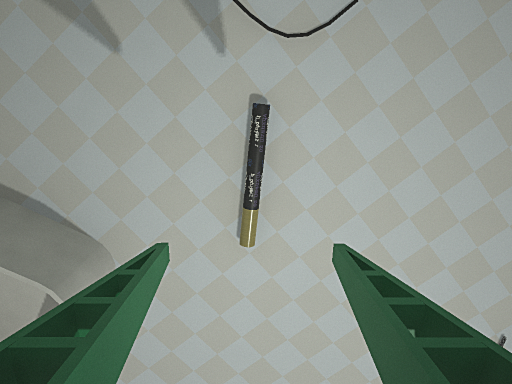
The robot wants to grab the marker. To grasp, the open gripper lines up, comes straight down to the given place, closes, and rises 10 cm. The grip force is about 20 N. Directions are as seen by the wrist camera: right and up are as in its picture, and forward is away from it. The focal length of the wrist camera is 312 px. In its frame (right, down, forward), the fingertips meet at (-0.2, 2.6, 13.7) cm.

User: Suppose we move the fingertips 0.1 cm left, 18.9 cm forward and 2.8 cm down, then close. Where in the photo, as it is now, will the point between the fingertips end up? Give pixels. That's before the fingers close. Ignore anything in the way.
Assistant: (252, 244)

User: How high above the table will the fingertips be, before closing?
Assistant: 0.5 cm

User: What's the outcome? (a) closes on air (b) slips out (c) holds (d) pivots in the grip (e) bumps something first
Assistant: c

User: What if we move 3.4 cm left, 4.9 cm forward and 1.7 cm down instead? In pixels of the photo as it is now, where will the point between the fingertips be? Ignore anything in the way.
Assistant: (194, 265)

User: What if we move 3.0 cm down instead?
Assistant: (251, 321)
